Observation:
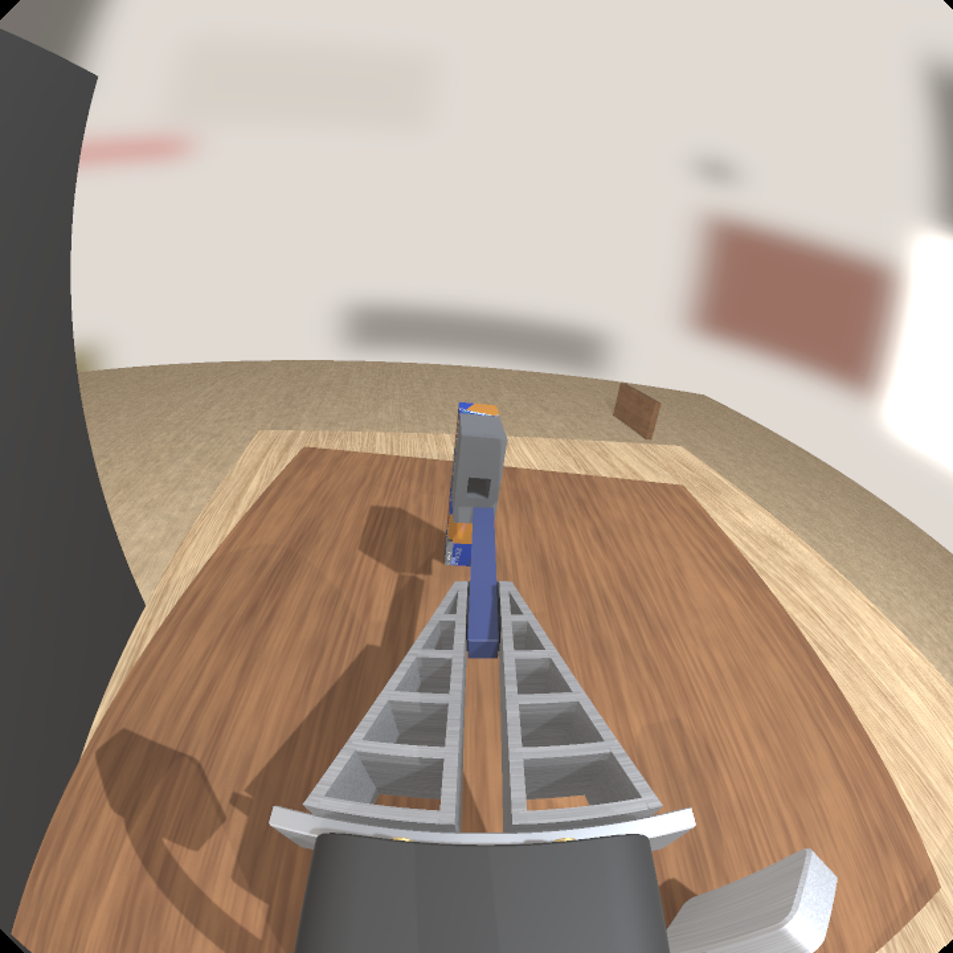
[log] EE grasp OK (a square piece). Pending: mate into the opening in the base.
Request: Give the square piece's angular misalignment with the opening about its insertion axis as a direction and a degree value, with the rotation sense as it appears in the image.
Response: anticlockwise 6.4 deg

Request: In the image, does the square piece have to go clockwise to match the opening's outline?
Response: Yes.

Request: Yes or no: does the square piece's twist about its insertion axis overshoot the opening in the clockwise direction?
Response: No

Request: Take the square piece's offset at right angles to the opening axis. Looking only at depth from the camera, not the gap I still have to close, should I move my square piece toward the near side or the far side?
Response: Toward the near side.

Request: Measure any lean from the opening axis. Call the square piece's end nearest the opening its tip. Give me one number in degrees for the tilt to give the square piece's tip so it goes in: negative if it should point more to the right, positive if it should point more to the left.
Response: +4.2°
